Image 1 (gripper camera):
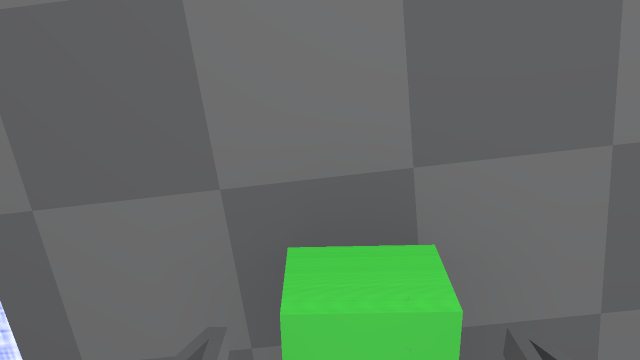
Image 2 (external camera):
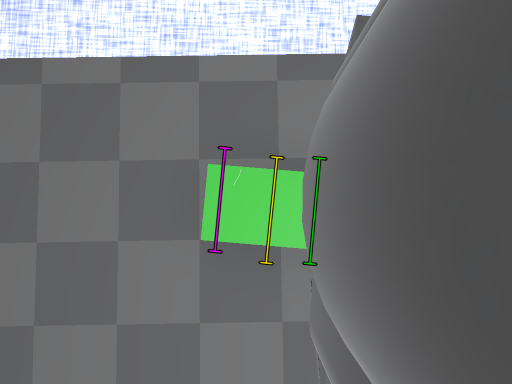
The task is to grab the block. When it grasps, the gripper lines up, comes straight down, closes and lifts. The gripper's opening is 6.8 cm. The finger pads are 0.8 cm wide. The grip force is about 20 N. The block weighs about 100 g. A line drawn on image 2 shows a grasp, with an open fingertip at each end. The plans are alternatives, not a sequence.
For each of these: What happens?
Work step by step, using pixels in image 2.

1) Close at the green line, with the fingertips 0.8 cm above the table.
Open fingertips: (309, 263) and (319, 158)
Way in: clear.
The fingers overlap it by 2.5 cm from their tips.
Width at the pads: 4.2 cm
Once gripped, the pads press on it head-on.
Weight: about 100 g
Center of mass: (271, 207), 2.8 cm horizontally from the middle of where it's gripped
The pads can hold that.
Answer: It's held firmly, and lifts cleanly.

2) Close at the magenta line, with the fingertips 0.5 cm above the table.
Open fingertips: (215, 251) and (225, 148)
Way in: clear.
The fingers overlap it by 2.9 cm from their tips.
Width at the pads: 4.2 cm
Once gripped, the pads press on it head-on.
Weight: about 100 g
Center of mass: (271, 207), 3.4 cm horizontally from the middle of where it's gripped
The pads can hold that.
Answer: It's held firmly, and lifts cleanly.
